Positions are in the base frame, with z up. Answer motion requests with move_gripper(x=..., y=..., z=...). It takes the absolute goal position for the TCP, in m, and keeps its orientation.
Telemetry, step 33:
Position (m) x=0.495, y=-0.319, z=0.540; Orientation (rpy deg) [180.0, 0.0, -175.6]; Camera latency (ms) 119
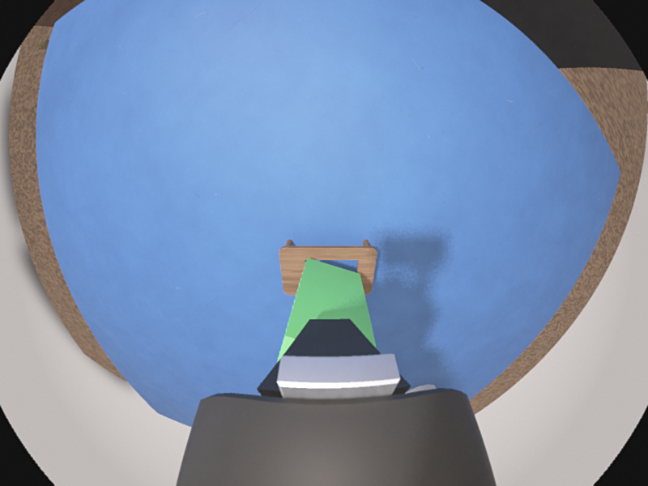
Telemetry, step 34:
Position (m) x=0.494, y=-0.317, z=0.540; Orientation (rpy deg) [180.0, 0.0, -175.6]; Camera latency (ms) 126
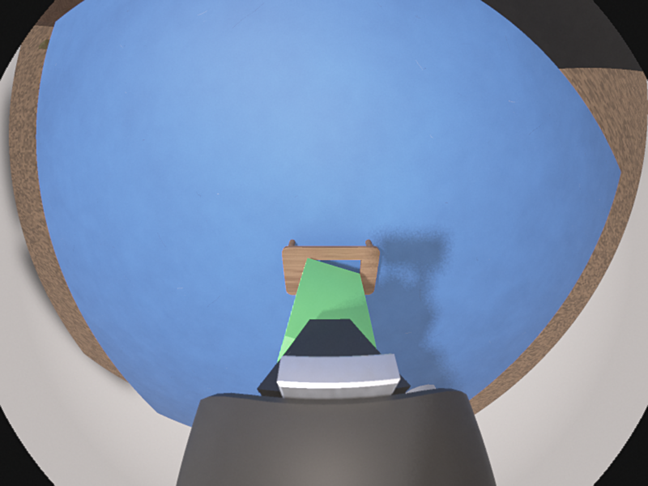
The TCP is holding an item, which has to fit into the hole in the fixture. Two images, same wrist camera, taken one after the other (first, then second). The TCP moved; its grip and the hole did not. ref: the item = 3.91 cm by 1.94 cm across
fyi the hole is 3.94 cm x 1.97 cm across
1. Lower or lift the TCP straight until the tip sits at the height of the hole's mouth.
move_gripper(x=0.494, y=-0.317, z=0.532)

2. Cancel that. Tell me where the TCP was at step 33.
x=0.495, y=-0.319, z=0.540

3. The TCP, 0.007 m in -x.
move_gripper(x=0.487, y=-0.317, z=0.540)
